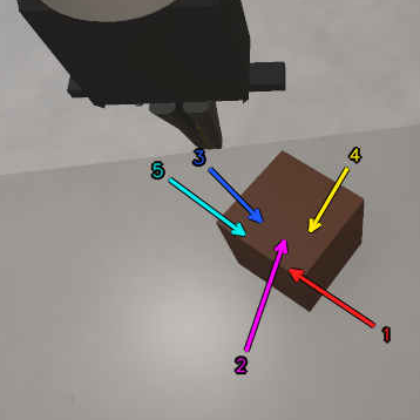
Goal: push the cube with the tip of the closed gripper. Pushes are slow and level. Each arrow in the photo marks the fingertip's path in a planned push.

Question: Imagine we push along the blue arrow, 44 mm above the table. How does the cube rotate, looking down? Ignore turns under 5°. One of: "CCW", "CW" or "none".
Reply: CCW
